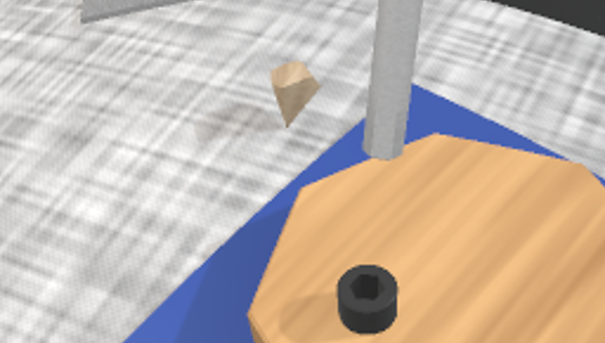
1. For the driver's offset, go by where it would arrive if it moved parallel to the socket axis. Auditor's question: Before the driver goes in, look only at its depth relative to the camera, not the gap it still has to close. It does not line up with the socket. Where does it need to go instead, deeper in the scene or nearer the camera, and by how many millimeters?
Nearer the camera, 4.6 mm
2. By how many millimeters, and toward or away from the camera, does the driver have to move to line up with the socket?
4.6 mm toward the camera.
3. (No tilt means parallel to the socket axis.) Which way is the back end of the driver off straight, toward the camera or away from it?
Away from the camera, by 21°.
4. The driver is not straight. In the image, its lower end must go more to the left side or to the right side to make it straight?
right
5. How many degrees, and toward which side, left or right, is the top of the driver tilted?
6 degrees, right
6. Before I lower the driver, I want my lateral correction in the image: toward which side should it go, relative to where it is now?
The left.
